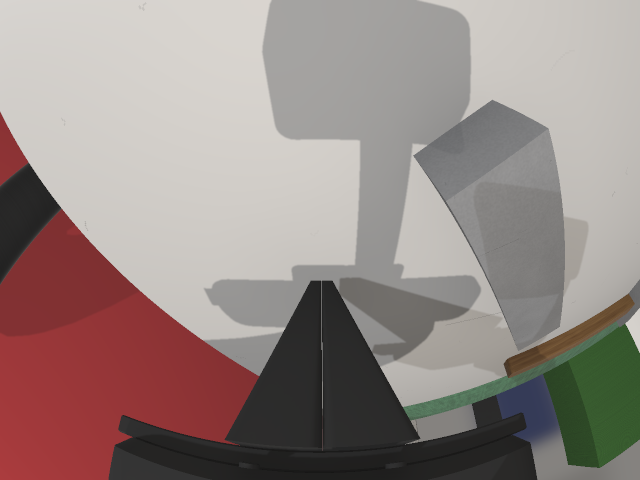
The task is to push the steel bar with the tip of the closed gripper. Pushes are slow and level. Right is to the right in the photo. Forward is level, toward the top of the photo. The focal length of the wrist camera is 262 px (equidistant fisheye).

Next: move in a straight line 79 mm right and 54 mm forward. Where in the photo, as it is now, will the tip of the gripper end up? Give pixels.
[549, 176]

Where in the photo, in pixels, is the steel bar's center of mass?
[522, 272]

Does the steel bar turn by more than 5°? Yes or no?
Yes

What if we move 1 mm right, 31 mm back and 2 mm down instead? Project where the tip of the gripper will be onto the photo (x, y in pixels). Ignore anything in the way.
[322, 325]

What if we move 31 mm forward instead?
[322, 222]

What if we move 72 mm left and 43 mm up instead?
[120, 369]
